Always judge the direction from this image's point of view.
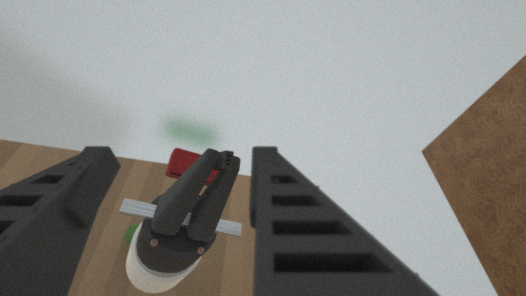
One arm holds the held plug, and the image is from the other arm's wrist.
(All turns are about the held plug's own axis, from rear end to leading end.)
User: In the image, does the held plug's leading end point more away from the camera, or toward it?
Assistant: toward

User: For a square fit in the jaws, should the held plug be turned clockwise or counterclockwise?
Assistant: clockwise
